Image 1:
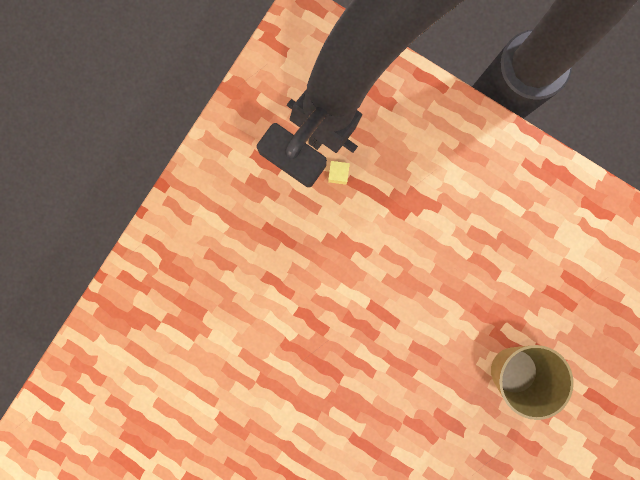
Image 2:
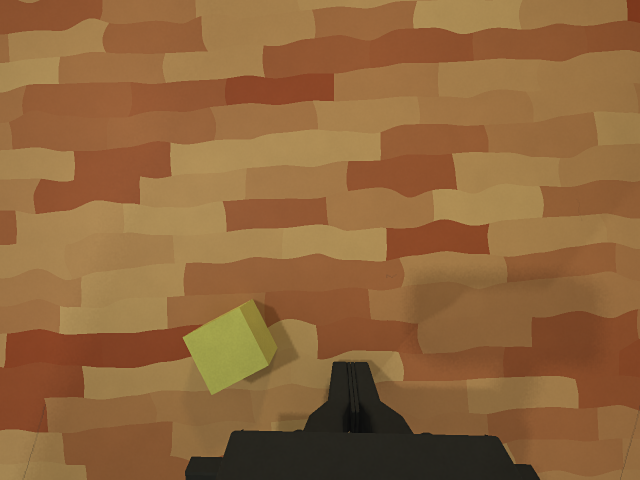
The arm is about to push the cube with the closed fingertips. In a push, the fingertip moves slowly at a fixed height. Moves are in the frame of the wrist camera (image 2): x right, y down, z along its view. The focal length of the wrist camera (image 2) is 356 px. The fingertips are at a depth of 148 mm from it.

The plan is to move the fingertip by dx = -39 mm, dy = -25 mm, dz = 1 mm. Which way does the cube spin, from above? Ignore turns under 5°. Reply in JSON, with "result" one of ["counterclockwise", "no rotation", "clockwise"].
{"result": "counterclockwise"}

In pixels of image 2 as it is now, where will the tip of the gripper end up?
(257, 316)

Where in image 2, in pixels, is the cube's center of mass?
(233, 343)
